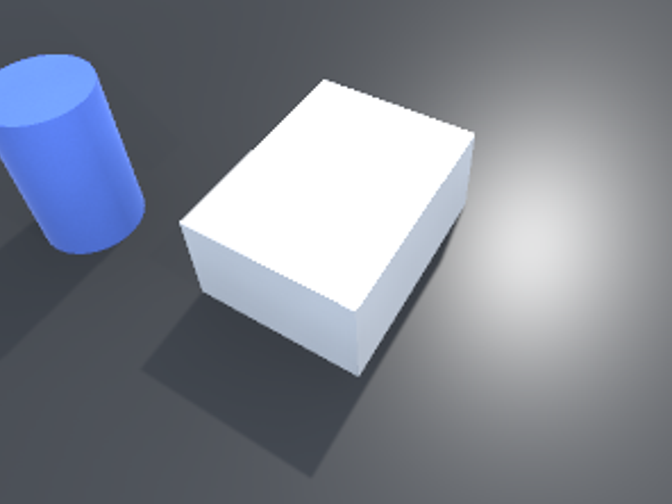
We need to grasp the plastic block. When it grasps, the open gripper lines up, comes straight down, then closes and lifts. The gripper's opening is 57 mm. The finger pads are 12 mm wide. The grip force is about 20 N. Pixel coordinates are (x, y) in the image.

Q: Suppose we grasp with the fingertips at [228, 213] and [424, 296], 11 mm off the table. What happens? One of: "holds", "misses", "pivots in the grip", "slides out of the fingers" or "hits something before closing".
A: holds
